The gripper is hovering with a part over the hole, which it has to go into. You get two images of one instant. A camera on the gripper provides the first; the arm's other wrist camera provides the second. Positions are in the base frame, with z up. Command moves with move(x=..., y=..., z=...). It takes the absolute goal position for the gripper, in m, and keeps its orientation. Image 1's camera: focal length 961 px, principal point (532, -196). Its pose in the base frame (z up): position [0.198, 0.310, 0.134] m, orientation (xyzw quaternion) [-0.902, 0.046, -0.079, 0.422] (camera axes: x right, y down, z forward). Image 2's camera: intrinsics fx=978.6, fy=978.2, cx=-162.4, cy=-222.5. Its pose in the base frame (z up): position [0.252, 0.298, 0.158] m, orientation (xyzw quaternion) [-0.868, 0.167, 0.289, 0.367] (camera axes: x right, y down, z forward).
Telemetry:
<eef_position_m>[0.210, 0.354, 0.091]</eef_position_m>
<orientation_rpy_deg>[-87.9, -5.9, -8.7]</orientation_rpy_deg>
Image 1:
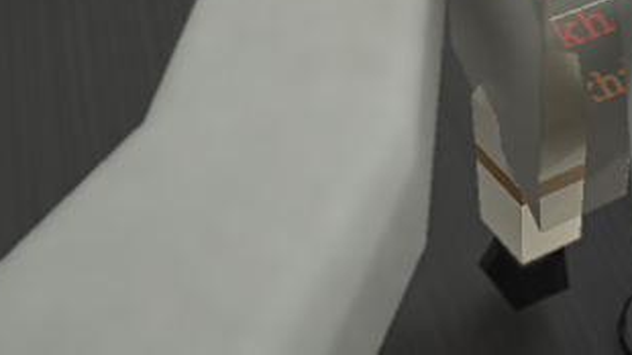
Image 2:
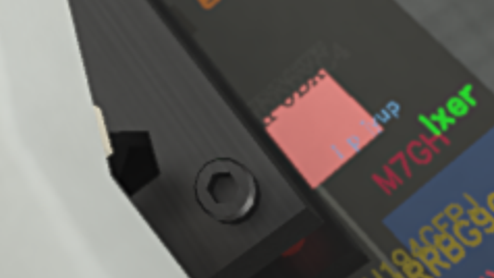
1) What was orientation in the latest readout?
[-87.9, -5.9, -8.7]

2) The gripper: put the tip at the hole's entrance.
move(x=0.211, y=0.355, z=0.081)
